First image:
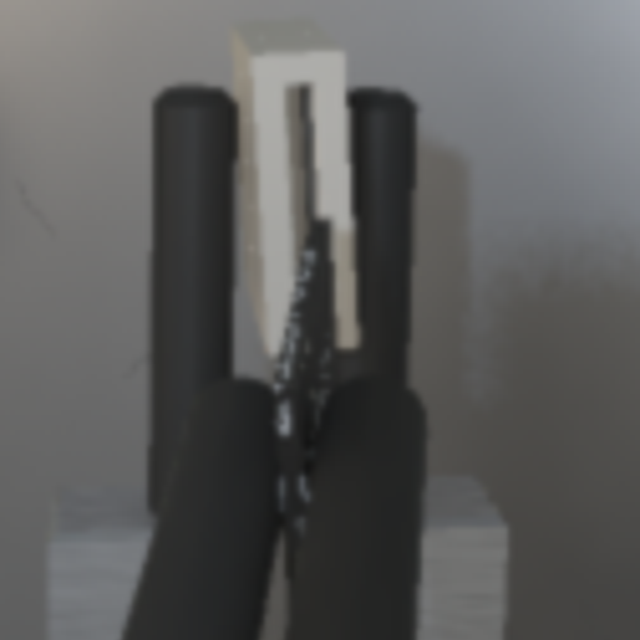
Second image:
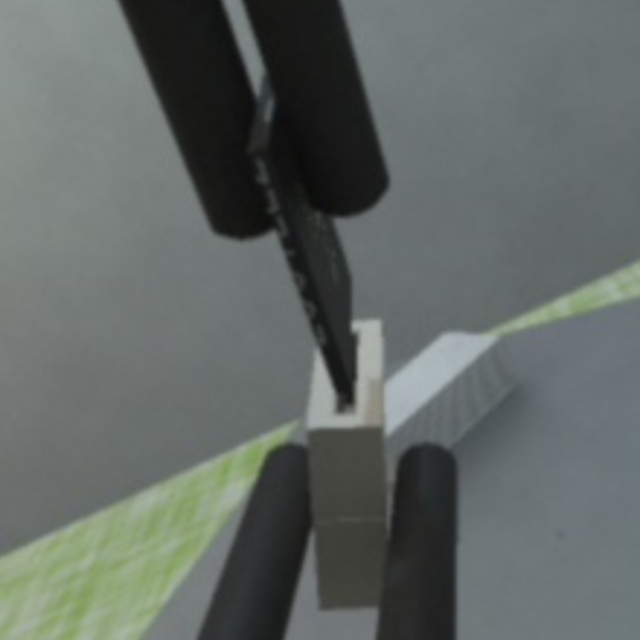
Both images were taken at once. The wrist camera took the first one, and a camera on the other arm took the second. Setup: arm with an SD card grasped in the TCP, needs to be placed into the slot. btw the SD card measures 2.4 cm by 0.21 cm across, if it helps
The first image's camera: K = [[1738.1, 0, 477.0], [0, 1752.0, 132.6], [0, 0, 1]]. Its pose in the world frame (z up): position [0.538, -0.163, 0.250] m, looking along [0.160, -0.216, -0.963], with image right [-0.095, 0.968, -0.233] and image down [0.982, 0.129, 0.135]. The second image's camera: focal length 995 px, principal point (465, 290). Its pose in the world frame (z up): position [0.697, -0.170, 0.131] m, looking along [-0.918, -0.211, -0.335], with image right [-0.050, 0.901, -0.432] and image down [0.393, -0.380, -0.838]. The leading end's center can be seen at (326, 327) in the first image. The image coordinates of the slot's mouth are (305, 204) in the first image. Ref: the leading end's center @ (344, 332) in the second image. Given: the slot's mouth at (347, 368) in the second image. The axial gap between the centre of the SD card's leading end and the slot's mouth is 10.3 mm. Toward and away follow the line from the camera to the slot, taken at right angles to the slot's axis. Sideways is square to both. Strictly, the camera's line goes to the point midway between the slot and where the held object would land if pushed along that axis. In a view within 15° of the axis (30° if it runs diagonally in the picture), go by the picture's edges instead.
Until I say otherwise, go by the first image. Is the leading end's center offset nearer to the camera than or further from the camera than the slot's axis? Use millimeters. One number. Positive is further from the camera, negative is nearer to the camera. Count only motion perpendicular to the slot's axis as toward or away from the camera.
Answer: 9.5
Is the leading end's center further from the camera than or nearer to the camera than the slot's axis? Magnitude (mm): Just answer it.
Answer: further, 9.5 mm
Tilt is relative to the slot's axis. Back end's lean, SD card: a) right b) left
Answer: b
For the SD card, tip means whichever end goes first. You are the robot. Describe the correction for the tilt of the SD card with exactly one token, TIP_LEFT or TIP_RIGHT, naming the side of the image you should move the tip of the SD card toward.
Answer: TIP_LEFT
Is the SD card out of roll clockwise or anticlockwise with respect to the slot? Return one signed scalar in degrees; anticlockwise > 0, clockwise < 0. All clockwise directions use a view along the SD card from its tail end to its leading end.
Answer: 0.0
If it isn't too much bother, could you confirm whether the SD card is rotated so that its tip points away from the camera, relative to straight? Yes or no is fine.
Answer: No
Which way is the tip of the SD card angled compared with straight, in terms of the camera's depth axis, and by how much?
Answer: Toward the camera, 5.4°
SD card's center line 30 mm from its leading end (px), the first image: (296, 500)
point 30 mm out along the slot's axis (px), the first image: (346, 280)
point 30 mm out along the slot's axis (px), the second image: (337, 158)
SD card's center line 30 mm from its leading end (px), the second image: (271, 116)
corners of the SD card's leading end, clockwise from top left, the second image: (337, 282), (352, 278), (353, 392), (335, 396)
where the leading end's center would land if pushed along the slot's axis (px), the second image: (348, 405)
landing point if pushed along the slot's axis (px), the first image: (314, 299)
